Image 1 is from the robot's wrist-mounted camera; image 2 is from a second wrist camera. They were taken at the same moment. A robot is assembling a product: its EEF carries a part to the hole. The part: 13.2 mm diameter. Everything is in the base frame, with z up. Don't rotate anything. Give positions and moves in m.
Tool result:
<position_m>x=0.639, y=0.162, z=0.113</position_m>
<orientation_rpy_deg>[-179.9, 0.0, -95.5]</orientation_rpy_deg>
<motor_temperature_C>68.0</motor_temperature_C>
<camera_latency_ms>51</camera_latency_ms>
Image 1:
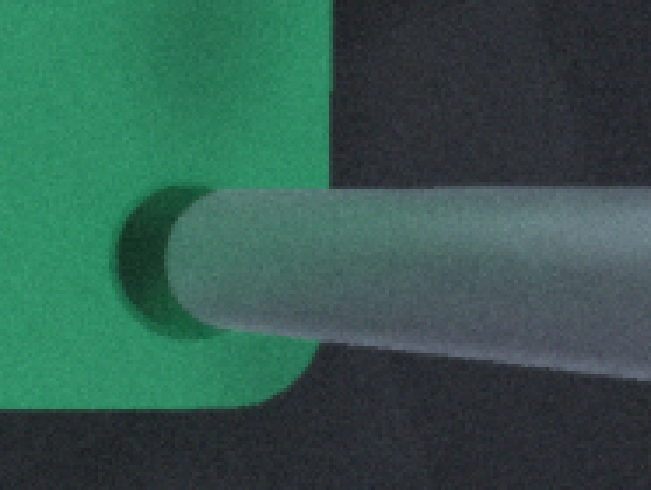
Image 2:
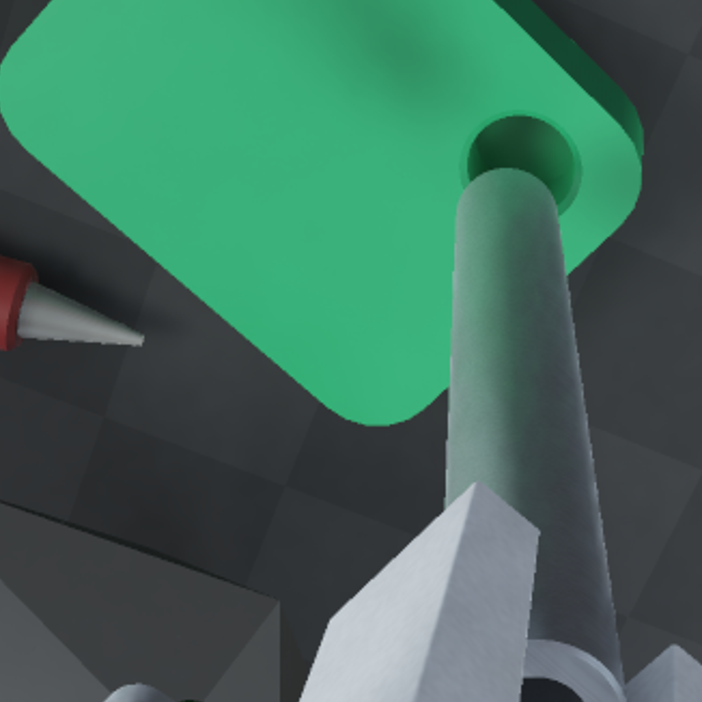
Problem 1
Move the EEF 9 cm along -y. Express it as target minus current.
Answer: x=0.000, y=-0.090, z=0.000
